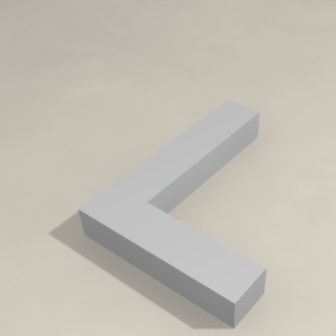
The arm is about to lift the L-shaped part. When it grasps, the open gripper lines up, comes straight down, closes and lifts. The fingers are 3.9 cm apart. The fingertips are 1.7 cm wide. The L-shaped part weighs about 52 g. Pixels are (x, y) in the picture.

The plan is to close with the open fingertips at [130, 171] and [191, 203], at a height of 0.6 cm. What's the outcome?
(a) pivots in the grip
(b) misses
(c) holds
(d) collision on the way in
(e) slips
c
